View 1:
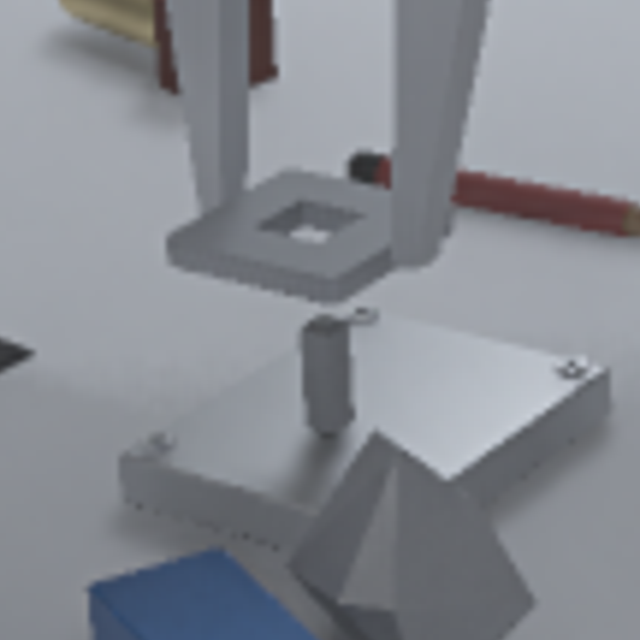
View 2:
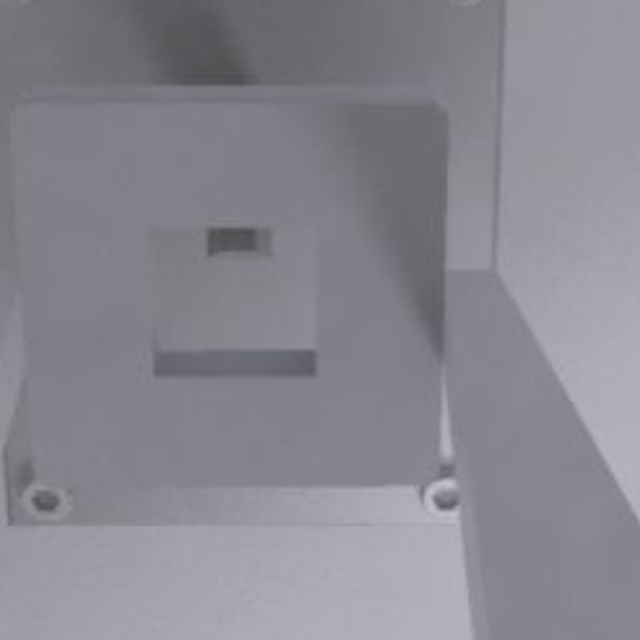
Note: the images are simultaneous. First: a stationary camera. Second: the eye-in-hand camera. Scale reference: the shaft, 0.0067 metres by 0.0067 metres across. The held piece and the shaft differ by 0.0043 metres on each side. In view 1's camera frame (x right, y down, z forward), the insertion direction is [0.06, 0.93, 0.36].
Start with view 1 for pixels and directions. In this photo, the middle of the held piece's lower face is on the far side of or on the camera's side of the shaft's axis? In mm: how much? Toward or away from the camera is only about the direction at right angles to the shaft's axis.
camera's side, 0.8 mm

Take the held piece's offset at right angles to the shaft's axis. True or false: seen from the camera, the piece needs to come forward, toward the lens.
False

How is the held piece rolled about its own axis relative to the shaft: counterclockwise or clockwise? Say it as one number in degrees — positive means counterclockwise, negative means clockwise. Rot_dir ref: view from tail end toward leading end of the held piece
0

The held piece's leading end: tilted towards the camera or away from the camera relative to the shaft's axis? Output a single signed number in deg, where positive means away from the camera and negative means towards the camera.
0

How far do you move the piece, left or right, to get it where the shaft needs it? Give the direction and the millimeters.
1.4 mm right

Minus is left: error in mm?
-1.4 mm

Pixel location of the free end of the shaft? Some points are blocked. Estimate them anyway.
(323, 318)

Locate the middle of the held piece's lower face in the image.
(312, 249)

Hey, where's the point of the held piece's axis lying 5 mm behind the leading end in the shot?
(310, 224)

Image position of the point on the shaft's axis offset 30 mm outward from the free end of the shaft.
(314, 170)

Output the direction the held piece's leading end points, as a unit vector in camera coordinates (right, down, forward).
[0.06, 0.93, 0.36]

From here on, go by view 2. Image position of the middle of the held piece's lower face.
(236, 278)

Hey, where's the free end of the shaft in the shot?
(238, 235)

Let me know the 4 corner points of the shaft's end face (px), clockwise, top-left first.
(220, 219), (255, 218), (255, 251), (221, 251)

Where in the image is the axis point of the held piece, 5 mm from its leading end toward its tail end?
(233, 300)

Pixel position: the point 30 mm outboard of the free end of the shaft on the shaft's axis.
(221, 364)

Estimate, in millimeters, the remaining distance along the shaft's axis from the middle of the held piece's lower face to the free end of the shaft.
14.7 mm

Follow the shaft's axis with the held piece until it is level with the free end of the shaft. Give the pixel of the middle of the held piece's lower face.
(243, 221)

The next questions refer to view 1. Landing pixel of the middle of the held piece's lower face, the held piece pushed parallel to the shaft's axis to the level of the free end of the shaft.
(316, 321)
